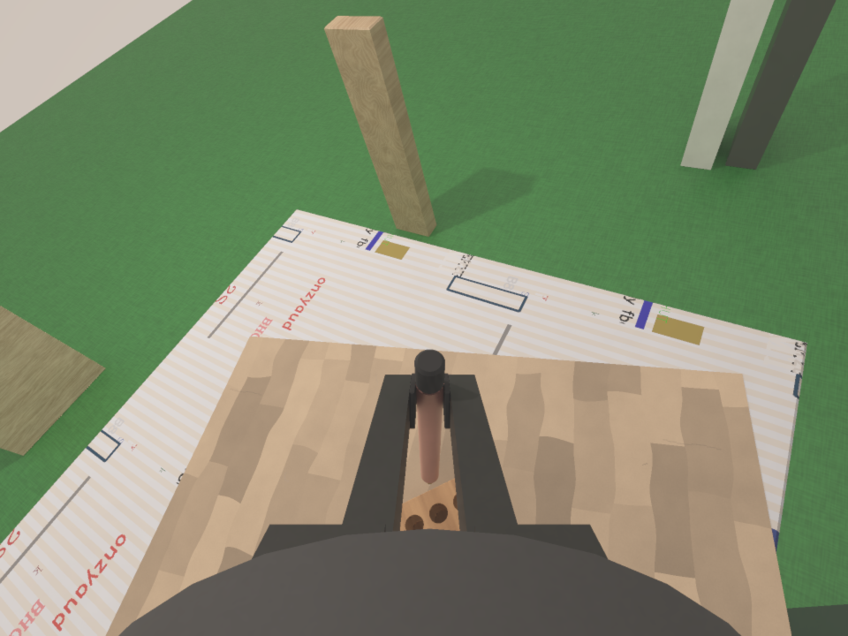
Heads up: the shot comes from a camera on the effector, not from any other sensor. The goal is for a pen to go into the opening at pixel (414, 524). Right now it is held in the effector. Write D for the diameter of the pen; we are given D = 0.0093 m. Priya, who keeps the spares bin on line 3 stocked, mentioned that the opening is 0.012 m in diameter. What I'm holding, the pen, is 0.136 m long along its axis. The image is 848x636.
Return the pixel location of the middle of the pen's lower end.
(429, 484)

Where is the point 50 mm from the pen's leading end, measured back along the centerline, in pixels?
(429, 455)

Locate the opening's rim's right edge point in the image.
(423, 524)

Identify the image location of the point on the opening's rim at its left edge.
(405, 525)

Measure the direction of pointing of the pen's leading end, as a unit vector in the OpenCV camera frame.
[0.00, 0.57, 0.82]

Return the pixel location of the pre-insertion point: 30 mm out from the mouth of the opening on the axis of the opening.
(402, 515)

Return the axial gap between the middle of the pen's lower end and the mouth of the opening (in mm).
45 mm

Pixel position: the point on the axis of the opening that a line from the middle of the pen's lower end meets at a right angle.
(395, 509)

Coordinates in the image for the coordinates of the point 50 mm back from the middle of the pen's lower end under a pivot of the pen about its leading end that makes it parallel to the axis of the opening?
(407, 456)

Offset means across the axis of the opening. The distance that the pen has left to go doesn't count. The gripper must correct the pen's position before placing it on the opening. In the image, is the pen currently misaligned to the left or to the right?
To the right

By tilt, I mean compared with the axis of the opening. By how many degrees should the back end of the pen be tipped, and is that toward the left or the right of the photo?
12°, toward the left.

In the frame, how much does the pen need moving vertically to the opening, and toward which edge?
12 mm, toward the bottom edge

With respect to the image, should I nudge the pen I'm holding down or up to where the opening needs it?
down

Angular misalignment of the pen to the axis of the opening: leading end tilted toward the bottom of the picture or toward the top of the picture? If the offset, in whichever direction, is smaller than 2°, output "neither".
neither
